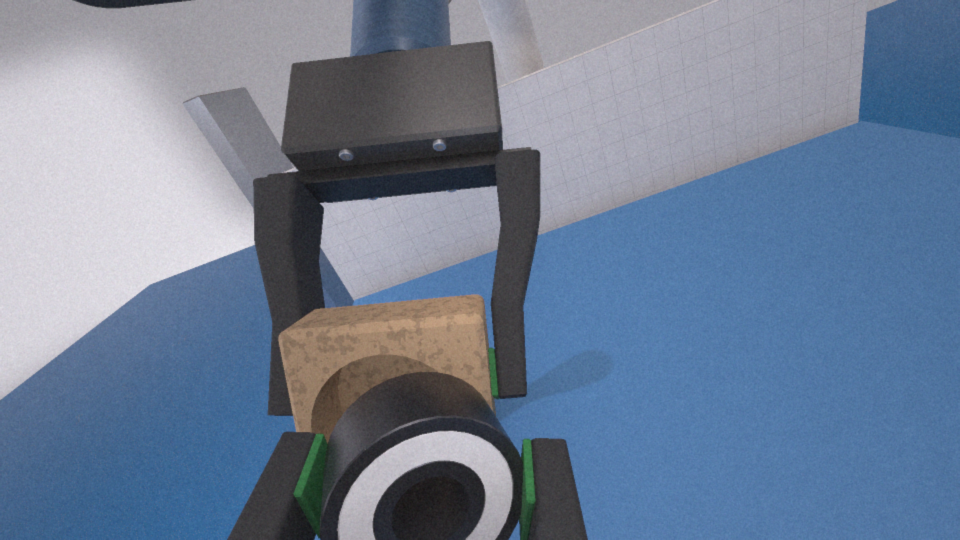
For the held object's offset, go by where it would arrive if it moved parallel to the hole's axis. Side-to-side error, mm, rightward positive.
8 mm

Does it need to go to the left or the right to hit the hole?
left

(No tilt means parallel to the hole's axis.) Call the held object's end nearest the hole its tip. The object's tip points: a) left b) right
a

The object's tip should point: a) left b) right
b
